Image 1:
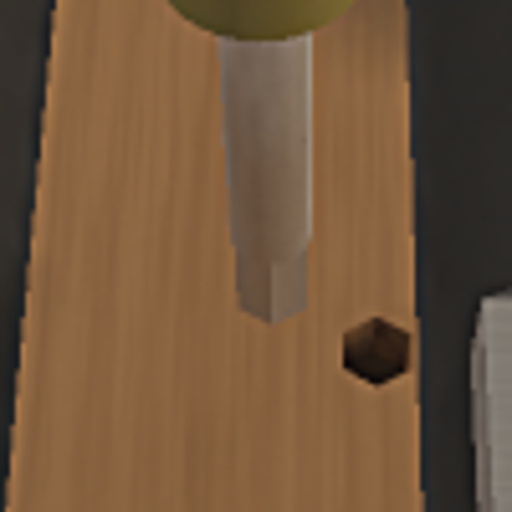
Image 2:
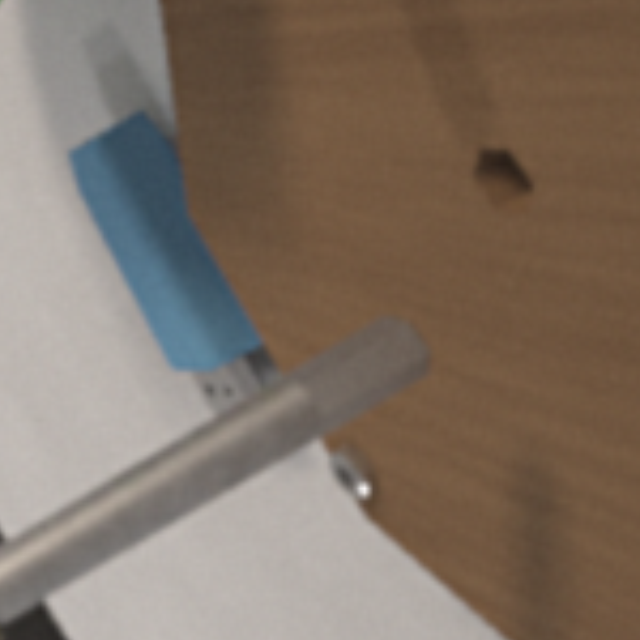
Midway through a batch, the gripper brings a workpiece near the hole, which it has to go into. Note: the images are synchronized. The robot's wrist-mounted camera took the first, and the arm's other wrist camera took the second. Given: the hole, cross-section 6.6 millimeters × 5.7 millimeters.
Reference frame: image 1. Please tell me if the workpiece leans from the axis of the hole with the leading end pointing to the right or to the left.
Right
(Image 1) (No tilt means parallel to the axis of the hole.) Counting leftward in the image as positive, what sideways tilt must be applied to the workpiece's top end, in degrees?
-3°
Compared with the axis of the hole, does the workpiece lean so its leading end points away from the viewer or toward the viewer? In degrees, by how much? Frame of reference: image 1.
Toward, 3°
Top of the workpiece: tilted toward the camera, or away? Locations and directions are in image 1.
Away
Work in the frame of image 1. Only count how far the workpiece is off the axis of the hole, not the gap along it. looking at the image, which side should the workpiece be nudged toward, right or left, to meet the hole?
right
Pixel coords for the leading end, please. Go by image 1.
[272, 293]
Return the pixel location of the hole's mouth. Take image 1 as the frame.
[377, 351]
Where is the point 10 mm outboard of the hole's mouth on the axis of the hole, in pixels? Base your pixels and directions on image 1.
[386, 299]
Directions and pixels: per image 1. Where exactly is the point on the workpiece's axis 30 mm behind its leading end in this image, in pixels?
[265, 80]
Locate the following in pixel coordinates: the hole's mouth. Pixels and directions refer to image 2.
[502, 181]
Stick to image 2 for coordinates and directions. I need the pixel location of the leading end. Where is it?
[410, 342]
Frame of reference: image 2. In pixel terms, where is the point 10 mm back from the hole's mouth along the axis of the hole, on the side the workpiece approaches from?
[388, 247]
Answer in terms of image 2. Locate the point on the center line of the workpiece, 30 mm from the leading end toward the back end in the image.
[92, 530]
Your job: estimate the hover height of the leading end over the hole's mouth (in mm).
10.5 mm
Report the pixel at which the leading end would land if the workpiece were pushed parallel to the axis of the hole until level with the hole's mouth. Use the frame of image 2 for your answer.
[526, 276]
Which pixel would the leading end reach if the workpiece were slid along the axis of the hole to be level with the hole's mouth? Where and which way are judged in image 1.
[268, 347]
